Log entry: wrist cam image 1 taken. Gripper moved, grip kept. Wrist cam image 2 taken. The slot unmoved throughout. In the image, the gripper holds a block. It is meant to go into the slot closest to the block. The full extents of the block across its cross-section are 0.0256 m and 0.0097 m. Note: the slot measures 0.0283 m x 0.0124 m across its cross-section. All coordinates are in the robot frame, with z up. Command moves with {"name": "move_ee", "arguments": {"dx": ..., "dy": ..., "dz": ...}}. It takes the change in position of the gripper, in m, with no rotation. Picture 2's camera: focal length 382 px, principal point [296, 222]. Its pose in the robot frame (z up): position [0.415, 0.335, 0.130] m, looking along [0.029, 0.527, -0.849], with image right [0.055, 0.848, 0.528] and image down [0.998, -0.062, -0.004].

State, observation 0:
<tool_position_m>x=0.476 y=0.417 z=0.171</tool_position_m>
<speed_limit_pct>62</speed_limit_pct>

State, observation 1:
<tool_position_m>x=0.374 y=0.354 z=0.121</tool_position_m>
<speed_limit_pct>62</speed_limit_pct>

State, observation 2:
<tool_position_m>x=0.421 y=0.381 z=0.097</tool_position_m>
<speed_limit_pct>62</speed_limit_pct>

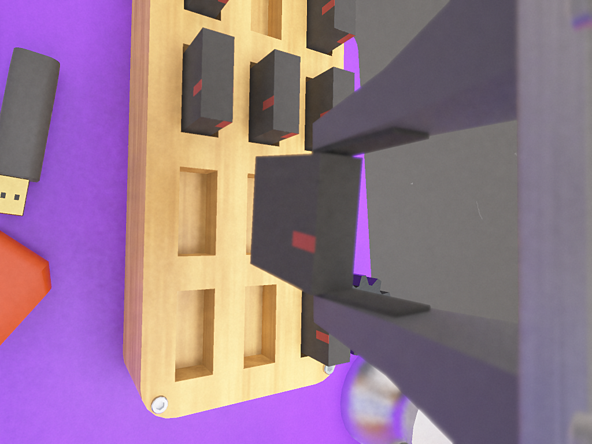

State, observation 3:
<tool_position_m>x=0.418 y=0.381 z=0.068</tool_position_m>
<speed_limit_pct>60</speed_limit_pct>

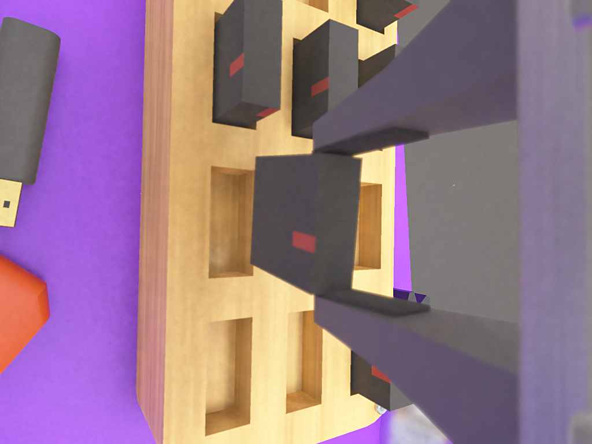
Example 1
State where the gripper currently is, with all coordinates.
x=0.418 y=0.381 z=0.068

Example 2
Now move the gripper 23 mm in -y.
{"name": "move_ee", "arguments": {"dx": 0.000, "dy": -0.023, "dz": 0.000}}
